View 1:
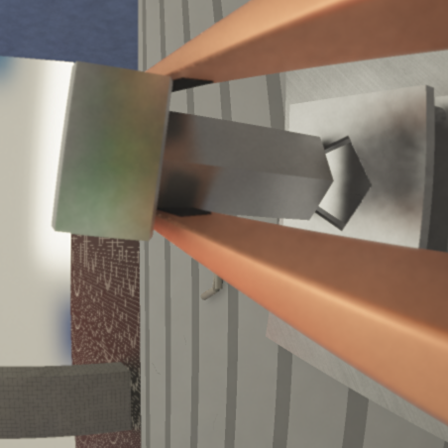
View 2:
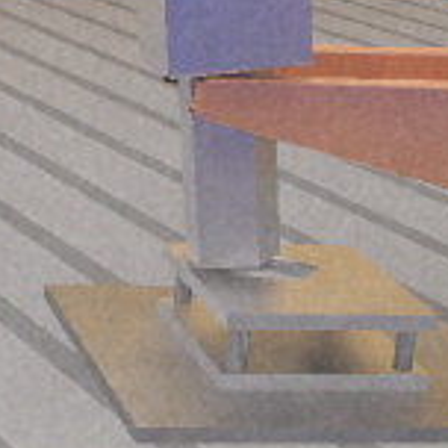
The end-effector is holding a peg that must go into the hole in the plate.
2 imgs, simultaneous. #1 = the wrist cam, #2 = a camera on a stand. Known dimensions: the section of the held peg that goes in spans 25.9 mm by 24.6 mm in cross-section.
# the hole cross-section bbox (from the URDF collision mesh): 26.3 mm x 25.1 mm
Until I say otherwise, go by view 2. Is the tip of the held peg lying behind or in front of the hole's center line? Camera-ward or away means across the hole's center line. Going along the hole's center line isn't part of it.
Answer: in front

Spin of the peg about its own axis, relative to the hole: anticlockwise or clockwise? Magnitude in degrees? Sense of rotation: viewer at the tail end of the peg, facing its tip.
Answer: clockwise, 2 deg

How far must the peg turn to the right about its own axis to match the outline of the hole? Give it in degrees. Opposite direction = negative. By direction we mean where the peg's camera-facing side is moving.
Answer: 2

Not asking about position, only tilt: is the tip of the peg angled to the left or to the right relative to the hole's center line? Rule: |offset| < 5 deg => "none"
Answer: right

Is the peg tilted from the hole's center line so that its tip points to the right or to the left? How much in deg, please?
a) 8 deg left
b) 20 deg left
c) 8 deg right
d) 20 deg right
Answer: c

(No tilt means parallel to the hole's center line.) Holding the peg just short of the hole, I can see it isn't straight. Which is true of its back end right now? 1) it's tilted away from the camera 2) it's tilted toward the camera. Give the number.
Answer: 1

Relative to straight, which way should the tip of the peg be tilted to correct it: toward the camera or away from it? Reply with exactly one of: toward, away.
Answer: away
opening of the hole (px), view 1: (335, 182)
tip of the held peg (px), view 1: (307, 177)
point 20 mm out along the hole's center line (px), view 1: (284, 181)
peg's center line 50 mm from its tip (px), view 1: (155, 158)
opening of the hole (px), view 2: (268, 267)
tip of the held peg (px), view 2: (232, 258)
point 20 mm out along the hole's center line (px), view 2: (276, 195)
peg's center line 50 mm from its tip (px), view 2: (224, 74)
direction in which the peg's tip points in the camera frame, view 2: [0.08, 0.95, 0.31]
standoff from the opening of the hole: 2 mm
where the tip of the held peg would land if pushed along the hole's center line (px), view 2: (231, 265)
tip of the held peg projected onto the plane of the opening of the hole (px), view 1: (312, 177)

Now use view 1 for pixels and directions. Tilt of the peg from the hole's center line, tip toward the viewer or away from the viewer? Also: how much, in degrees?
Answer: toward, 7 deg

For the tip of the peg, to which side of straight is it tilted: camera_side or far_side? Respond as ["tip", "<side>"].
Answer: ["tip", "camera_side"]
